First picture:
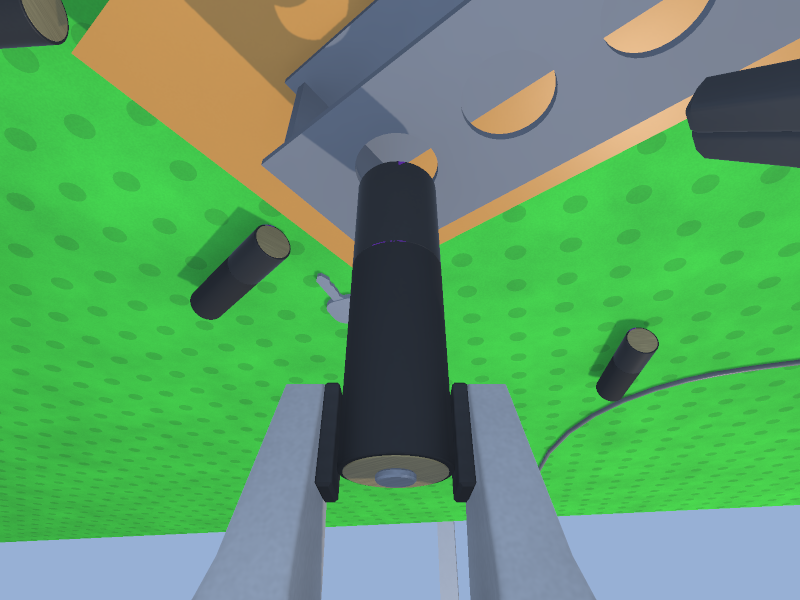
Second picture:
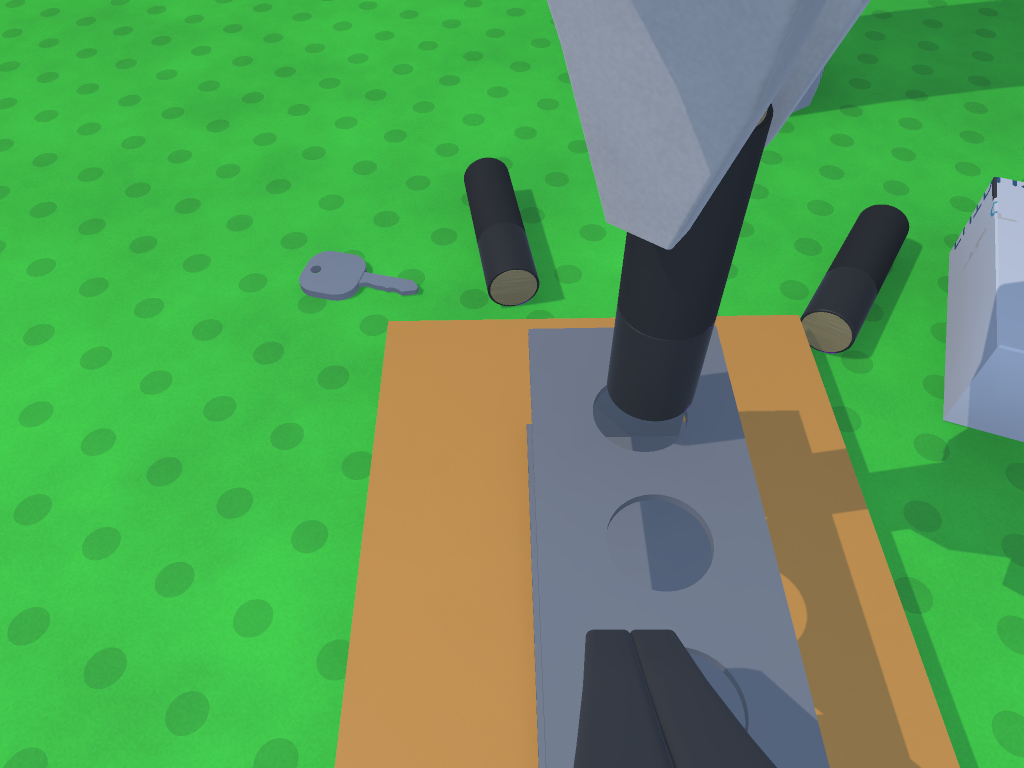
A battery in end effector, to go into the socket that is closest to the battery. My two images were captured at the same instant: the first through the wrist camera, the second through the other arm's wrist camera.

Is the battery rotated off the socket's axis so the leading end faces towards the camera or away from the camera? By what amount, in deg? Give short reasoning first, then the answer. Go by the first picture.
If it were straight, the battery would be seen about 40° from end-on
It's seen about 41° from end-on
Its rear end leans 41 - 40 = 1° away from the camera, so its leading end points towards the camera
Answer: towards, 1°
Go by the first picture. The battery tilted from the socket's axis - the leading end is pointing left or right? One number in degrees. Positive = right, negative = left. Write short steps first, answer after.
Leading end at x=397, y=191
50 mm back along its center line: x=396, y=384
If it were straight, that would be at x=395, y=383
The difference has a component of 0.4 px right
At about 5.77 px/mm, that's 0.4 / 5.77 = 0.1 mm
Its rear end leans asin(0.1 / 50) = 0° that way
Answer: 0
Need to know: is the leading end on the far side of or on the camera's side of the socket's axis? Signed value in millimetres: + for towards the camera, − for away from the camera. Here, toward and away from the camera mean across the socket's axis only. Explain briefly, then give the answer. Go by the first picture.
The first picture: leading end at x=397, y=191, socket at x=396, y=169
The second picture: leading end at x=650, y=387, socket at x=640, y=412
Let g be the gap along the axis, d the offset away from the first picture's camera, and s the offset to the right in the first picture
s ≈ 0.1 mm
In the first picture it looks 5.2 mm out along the axis: 0.61 g + 0.79 d = 5.2
In the second picture it looks 1.0 mm across the axis (right is positive): -0.93 d - 0.37 s = 1.0
Solving: g = 10.0 mm, d = -1.1 mm
Answer: 1.1
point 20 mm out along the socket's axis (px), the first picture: x=396, y=225
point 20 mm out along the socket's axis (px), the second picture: x=652, y=352
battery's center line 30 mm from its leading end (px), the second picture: x=671, y=282
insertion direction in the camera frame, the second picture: [0.01, 0.63, 0.78]
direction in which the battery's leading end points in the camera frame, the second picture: [0.01, 0.63, 0.77]
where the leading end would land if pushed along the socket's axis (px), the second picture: x=644, y=415
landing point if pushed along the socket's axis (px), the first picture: x=397, y=165
